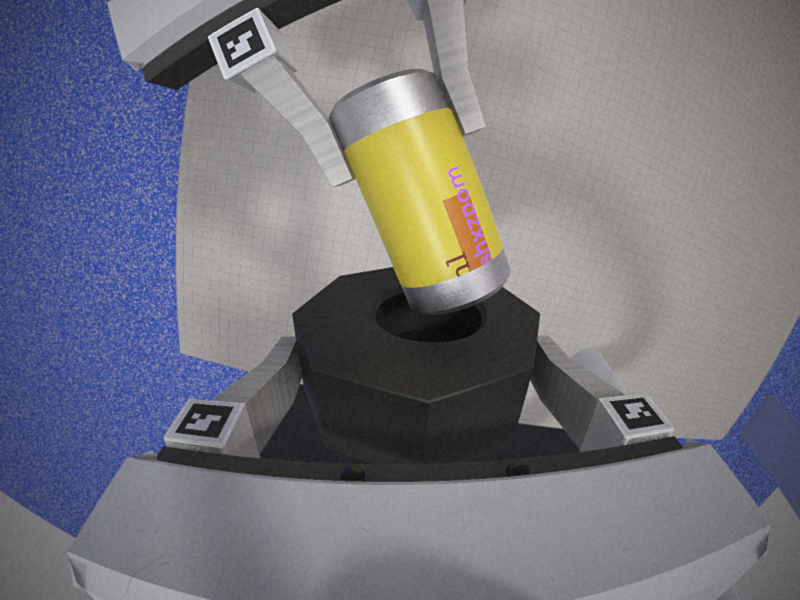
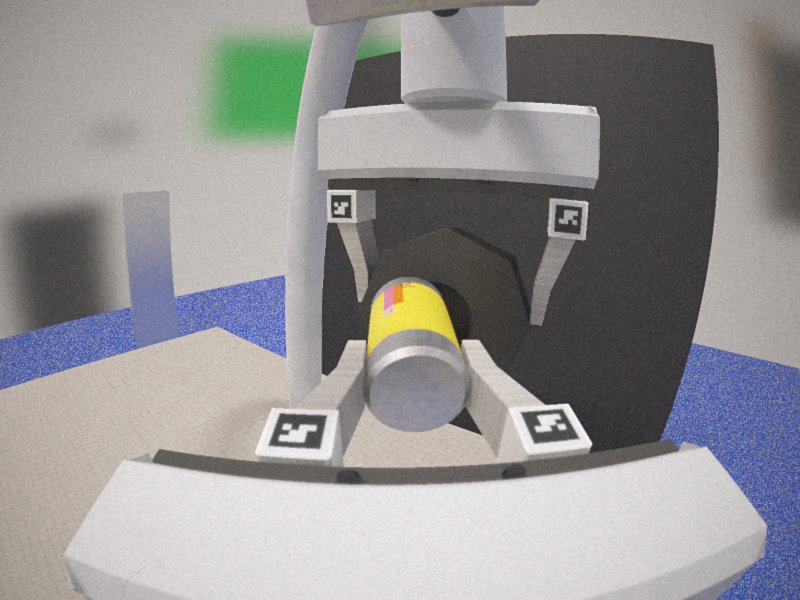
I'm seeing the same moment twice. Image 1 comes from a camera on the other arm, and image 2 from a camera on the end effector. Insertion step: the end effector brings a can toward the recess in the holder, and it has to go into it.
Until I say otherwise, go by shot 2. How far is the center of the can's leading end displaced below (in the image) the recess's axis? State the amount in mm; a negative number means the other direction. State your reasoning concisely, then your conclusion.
Leading end at (407, 309), recess at (432, 322)
Gap along the axis ≈ 10.8 mm
Pushed straight in, it lands at (415, 305)
Its miss has a component of 16.1 px up in the image
Scale that way ≈ 2.01 px/mm
Offset = 16.1 / 2.01 = 8.0 mm
So: -8.0

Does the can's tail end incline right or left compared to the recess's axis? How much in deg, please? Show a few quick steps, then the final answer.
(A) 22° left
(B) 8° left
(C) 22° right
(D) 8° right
Leading end at (407, 309)
50 mm back along its center line: (414, 368)
If it were straight, that would be at (358, 340)
The difference has a component of 51.1 px right
At about 2.72 px/mm, that's 51.1 / 2.72 = 18.8 mm
Its tail end leans asin(18.8 / 50) = 22° that way, so its leading end points left
So: C

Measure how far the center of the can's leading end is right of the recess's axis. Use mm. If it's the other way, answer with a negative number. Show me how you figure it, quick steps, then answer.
Leading end at (407, 309), recess at (432, 322)
Gap along the axis ≈ 10.8 mm
Pushed straight in, it lands at (415, 305)
Its miss has a component of 17.4 px left
Scale that way ≈ 1.98 px/mm
Offset = 17.4 / 1.98 = 8.8 mm
So: -8.8

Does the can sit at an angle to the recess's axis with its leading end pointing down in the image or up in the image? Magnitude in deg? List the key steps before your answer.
Leading end at (407, 309)
50 mm back along its center line: (414, 368)
If it were straight, that would be at (358, 340)
The difference has a component of 24.8 px down in the image
At about 2.74 px/mm, that's 24.8 / 2.74 = 9.1 mm
Its tail end leans asin(9.1 / 50) = 10° that way, so its leading end points up in the image
So: 10° up

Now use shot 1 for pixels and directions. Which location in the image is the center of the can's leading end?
(461, 291)

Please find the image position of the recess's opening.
(429, 309)

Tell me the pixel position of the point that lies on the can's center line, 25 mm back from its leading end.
(433, 217)

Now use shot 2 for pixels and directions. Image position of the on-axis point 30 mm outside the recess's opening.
(412, 340)

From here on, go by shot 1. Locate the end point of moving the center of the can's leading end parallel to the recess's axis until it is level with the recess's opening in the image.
(458, 321)
